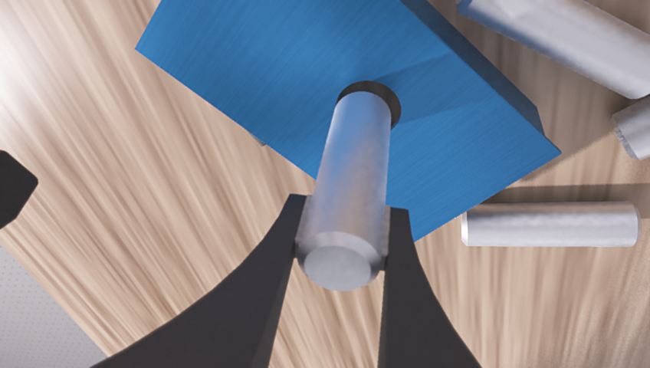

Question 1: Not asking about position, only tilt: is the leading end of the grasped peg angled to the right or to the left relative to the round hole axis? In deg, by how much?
Left, 1°
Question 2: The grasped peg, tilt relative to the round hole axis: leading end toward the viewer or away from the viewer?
Away
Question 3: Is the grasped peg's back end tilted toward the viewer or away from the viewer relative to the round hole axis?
Toward
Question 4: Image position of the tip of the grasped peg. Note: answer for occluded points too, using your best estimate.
(362, 114)
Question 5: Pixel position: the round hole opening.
(368, 110)
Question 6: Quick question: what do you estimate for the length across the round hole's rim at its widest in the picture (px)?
66 px
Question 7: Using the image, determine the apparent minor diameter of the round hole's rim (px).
56 px
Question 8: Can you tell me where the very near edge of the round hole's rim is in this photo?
(374, 81)
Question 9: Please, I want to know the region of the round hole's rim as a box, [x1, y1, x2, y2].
[335, 80, 401, 136]
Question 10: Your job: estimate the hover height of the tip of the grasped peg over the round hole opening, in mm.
3 mm
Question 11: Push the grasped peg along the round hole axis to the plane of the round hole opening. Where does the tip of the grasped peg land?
(363, 109)
